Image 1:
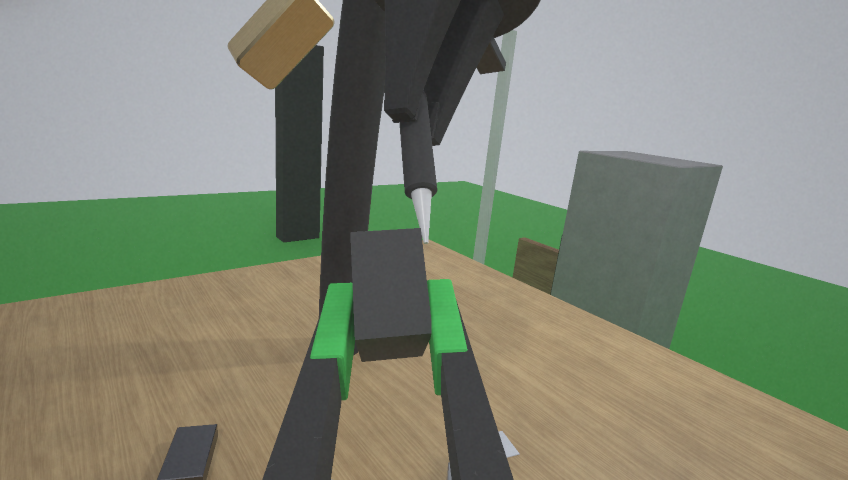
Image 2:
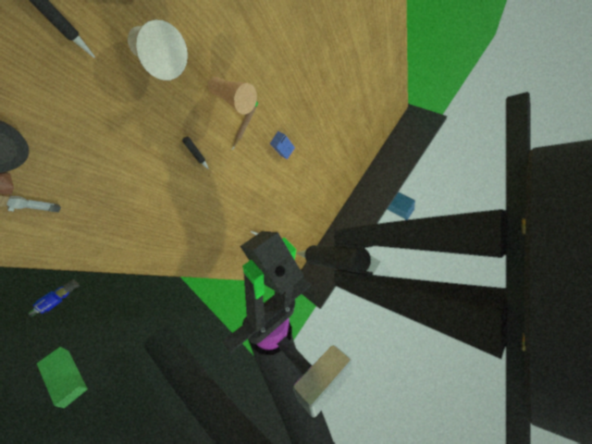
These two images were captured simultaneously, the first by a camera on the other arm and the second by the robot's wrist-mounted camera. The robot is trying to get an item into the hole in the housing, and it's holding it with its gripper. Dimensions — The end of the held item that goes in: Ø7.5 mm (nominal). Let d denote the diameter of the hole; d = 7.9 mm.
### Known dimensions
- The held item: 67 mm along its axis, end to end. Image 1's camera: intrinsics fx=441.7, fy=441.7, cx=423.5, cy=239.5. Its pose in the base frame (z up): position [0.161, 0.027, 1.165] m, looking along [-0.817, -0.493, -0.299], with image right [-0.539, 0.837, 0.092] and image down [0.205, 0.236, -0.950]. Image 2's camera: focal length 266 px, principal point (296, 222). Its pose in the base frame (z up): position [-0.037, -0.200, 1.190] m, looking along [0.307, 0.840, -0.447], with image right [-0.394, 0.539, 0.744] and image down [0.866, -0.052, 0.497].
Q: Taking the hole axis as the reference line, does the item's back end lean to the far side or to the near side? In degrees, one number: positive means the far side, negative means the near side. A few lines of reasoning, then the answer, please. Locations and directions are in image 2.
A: If it were straight, the item would be seen about 28° from end-on
It's seen about 28° from end-on
Its back end leans 28 - 28 = 0°
So: 0
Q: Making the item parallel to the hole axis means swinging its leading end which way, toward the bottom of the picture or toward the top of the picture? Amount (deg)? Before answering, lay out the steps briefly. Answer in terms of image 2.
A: Leading end at (297, 253)
50 mm back along its center line: (341, 258)
If it were straight, that would be at (341, 262)
The difference has a component of 4.3 px toward the top of the picture
At about 1.91 px/mm, that's 4.3 / 1.91 = 2.3 mm
Its back end leans asin(2.3 / 50) = 3° that way, so its leading end points toward the bottom of the picture
So: 3° up
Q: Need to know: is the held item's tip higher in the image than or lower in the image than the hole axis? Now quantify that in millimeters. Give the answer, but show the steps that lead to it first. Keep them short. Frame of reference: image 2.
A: Leading end at (297, 253), hole at (280, 271)
Gap along the axis ≈ 2.4 mm
Pushed straight in, it lands at (295, 252)
Its miss has a component of 22.2 px toward the top of the picture
Scale that way ≈ 1.47 px/mm
Offset = 22.2 / 1.47 = 15.1 mm
So: 15.1 mm higher
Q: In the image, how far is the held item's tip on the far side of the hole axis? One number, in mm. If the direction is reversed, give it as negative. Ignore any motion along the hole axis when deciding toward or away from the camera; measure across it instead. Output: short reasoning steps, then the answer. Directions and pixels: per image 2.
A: Image 2: leading end at (297, 253), hole at (280, 271)
Image 1: leading end at (426, 243), hole at (377, 248)
Let g be the gap along the axis, d the offset away from image 2's camera, and s the offset downward in image 2
s ≈ -15.1 mm
In image 2 it looks 6.5 mm out along the axis: 0.43 g + 0.9 d + 0.09 s = 6.5
In image 1 it looks 0.7 mm out along the axis: 0.92 g + 0.3 d + 0.25 s = 0.7
Solving: g = 2.4 mm, d = 7.6 mm
So: 7.6
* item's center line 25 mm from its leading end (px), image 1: (420, 181)
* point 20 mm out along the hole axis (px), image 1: (374, 195)
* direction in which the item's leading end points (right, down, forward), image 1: [0.08, 0.89, -0.44]
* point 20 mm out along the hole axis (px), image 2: (293, 276)
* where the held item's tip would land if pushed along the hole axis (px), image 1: (426, 249)
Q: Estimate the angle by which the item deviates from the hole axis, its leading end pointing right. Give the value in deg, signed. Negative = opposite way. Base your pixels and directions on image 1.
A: -1
